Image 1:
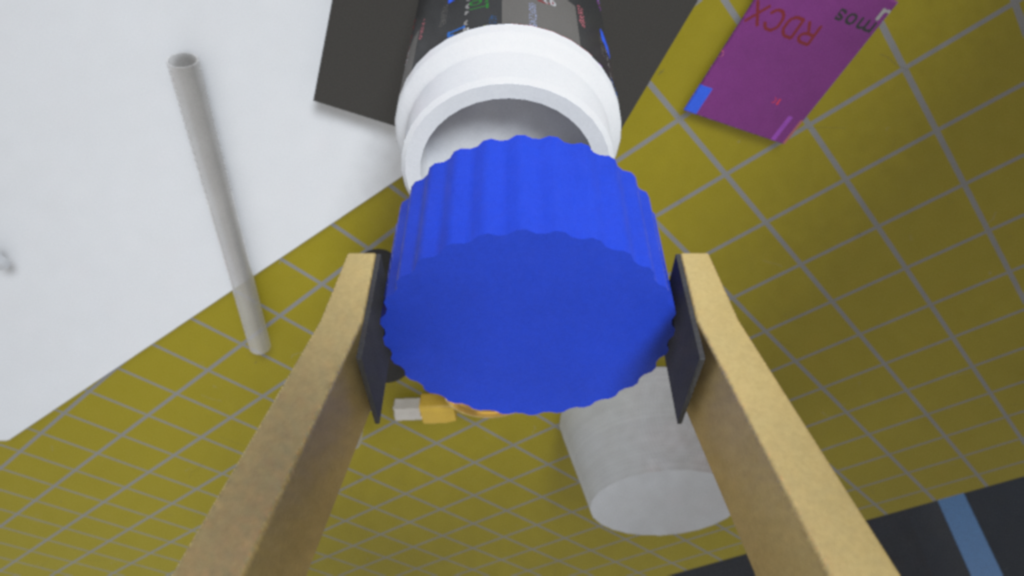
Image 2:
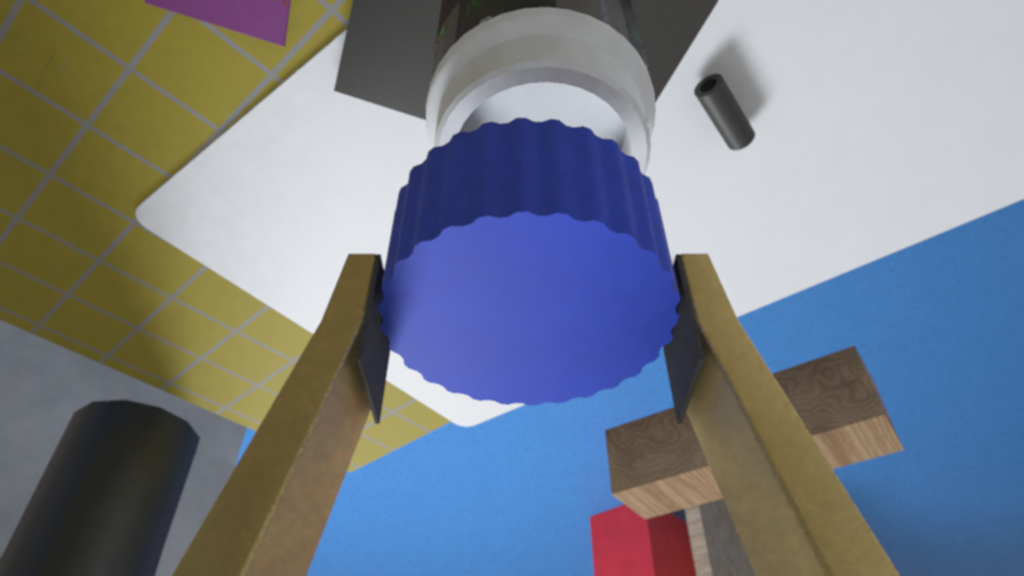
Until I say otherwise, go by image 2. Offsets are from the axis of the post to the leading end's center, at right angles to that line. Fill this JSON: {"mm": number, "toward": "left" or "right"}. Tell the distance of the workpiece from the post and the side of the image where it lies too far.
{"mm": 3.9, "toward": "left"}
